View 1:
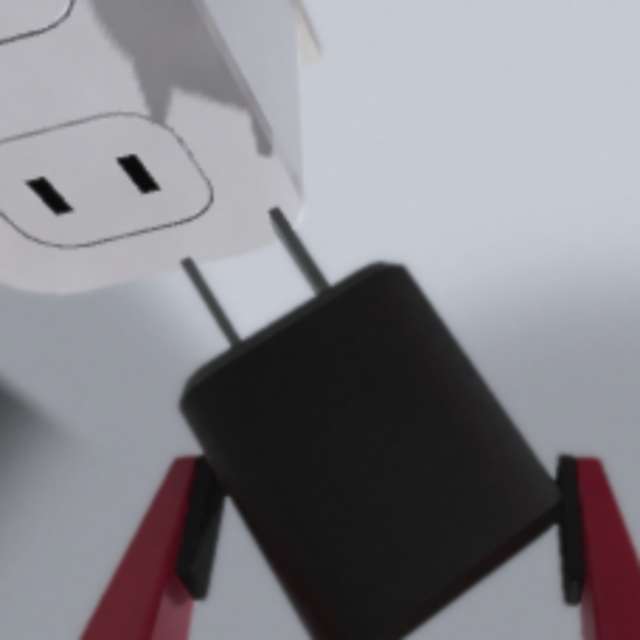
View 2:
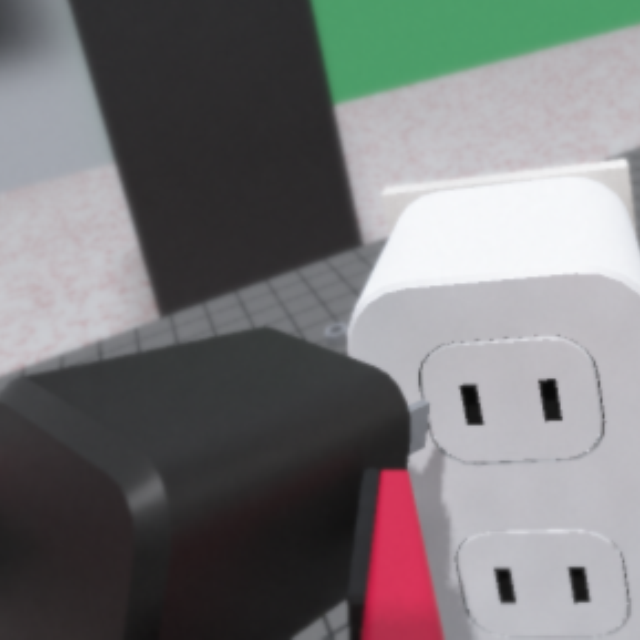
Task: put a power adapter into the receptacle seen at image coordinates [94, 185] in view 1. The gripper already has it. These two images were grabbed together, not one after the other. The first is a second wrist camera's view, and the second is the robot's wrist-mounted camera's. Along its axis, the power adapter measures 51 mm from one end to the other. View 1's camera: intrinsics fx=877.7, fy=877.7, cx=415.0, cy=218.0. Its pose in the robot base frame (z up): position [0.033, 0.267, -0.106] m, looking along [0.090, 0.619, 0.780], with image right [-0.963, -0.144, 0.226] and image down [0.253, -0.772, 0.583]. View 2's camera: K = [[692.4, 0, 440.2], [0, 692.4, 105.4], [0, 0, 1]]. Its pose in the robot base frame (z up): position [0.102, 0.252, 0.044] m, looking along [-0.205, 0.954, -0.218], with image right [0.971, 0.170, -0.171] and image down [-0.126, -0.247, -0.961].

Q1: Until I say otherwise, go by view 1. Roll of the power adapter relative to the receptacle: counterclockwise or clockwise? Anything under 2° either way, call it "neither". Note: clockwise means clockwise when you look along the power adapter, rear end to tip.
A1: Clockwise

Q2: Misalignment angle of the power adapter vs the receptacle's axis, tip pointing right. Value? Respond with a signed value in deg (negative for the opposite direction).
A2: -31

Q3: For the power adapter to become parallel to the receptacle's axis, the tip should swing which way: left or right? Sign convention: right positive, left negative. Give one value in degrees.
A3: 31

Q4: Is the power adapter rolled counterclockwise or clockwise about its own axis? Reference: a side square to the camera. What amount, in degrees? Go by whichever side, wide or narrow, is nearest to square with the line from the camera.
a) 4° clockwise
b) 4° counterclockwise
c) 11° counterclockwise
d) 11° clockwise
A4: a

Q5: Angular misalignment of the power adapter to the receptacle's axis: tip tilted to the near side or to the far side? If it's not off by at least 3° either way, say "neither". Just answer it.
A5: Near side

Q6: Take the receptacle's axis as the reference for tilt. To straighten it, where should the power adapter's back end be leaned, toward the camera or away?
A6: It should be leaned toward the camera.
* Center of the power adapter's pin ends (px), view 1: (231, 240)
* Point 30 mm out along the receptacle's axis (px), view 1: (64, 388)
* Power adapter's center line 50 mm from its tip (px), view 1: (448, 583)
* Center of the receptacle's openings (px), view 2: (510, 402)
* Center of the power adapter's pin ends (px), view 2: (390, 408)
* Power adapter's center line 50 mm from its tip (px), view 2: (48, 550)
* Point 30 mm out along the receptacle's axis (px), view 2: (500, 567)
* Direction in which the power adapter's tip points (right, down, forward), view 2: [0.56, 0.10, 0.82]
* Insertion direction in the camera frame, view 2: [0.14, -0.24, 0.96]
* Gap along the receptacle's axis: 9 mm
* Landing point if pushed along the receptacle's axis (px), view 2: (402, 372)
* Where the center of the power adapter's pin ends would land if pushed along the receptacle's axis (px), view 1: (232, 188)

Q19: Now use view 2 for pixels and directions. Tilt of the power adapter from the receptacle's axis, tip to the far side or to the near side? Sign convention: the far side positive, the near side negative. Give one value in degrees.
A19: 15
